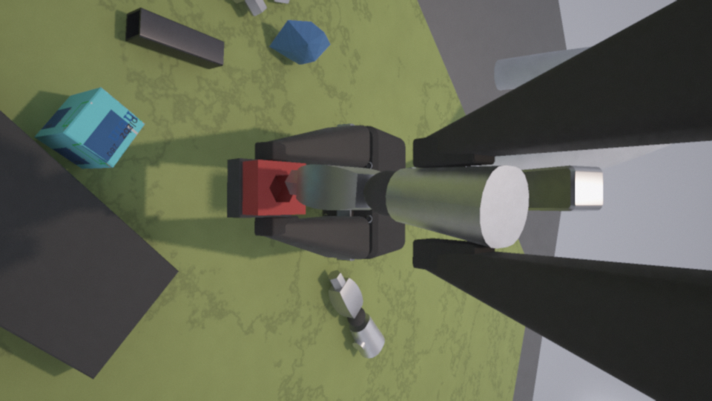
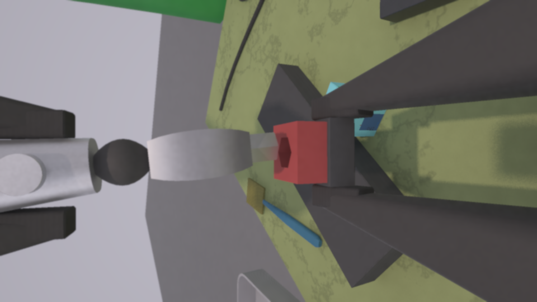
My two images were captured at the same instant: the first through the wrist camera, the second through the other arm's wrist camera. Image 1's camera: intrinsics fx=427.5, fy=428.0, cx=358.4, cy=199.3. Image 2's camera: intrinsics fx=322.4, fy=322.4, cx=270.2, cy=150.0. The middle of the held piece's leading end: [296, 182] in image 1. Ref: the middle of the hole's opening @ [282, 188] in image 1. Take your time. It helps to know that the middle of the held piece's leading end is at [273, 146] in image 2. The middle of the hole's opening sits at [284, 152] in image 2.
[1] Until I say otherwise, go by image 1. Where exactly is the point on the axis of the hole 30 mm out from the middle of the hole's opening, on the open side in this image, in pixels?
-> [327, 186]

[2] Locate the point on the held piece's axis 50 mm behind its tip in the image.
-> [380, 192]

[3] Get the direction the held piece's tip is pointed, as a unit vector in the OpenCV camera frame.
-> [-0.70, -0.10, 0.71]

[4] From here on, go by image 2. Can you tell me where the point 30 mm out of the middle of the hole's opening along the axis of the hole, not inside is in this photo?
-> [210, 153]

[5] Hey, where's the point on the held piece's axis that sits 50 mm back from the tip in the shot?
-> [135, 160]

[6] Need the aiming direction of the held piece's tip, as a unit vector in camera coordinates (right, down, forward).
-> [0.94, -0.11, 0.33]

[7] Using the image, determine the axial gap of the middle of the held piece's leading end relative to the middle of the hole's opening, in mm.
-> 5.8 mm

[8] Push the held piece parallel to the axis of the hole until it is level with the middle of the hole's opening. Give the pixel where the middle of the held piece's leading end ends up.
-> [287, 146]

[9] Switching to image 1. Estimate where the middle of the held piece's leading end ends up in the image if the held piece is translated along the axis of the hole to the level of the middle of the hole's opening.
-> [288, 182]

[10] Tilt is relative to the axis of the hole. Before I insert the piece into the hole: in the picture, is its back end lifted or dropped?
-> Dropped

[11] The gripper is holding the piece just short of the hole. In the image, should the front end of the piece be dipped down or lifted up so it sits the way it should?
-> down

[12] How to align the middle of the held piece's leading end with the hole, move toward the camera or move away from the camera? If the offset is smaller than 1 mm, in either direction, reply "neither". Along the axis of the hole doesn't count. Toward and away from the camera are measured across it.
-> Toward

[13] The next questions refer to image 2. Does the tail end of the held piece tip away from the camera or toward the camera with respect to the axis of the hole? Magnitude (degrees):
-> Away, 0.2°

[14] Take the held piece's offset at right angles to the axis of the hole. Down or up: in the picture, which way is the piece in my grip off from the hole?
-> up

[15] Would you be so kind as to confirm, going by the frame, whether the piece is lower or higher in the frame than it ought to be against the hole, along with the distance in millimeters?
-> Higher, 2.6 mm
